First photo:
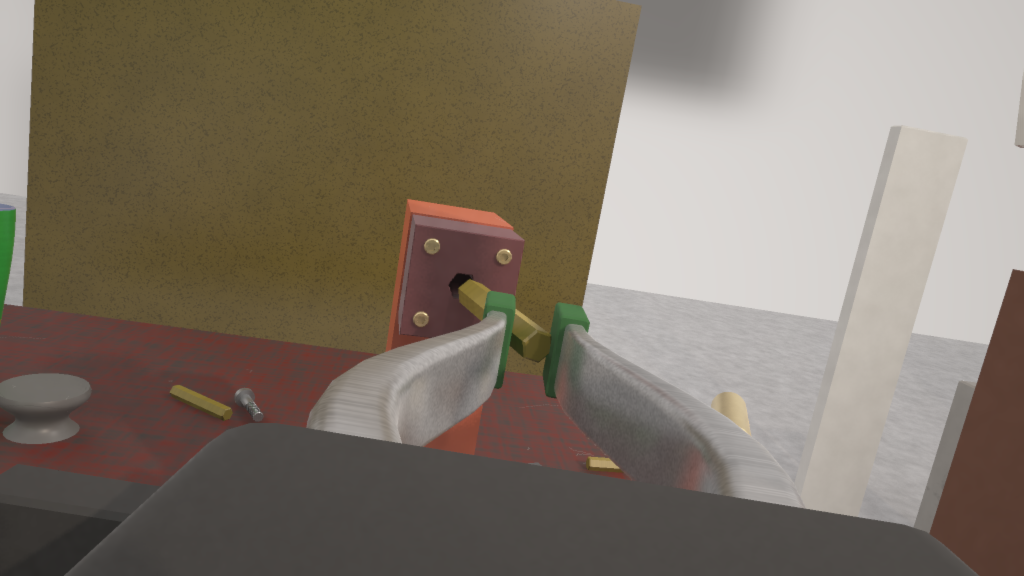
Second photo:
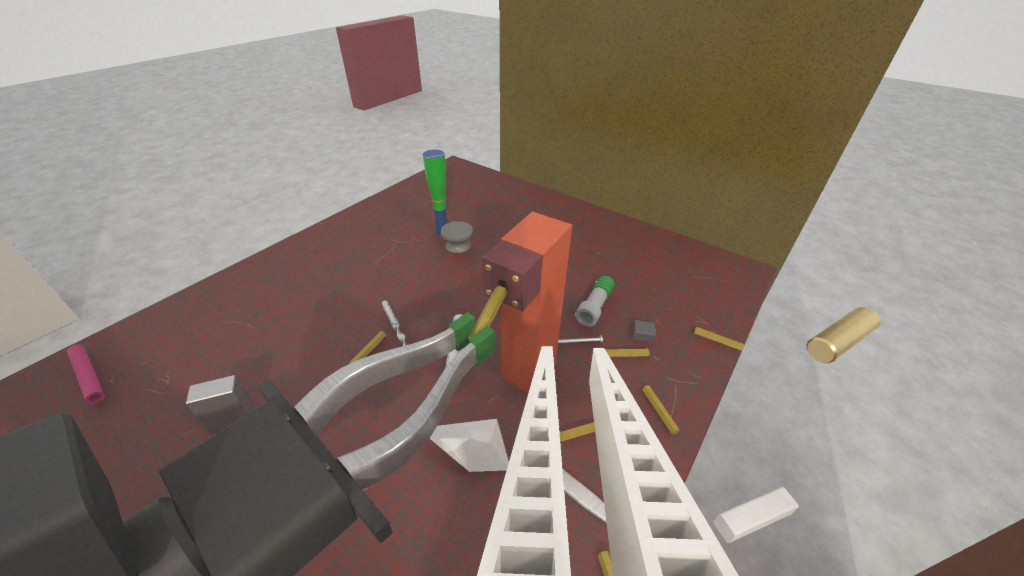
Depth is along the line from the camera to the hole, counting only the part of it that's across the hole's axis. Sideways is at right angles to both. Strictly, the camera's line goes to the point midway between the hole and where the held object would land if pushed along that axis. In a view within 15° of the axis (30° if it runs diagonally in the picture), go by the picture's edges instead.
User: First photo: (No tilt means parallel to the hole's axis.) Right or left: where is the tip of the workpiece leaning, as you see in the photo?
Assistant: left
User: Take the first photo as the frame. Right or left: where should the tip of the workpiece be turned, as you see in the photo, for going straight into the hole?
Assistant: right
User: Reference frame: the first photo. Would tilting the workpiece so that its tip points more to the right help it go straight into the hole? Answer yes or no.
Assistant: yes
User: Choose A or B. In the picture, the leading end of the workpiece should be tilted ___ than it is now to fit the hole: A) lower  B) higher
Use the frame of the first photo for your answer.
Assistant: A
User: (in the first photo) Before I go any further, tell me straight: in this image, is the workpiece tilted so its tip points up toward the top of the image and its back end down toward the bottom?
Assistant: Yes
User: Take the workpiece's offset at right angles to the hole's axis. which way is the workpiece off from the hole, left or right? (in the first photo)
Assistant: right
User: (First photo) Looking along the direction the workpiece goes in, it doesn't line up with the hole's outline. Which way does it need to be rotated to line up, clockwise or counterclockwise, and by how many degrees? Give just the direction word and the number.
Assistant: counterclockwise 15.0
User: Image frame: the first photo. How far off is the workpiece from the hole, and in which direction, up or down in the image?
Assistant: 0.8 mm down
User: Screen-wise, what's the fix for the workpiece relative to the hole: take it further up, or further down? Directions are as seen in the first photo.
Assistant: Take it further up on the screen.
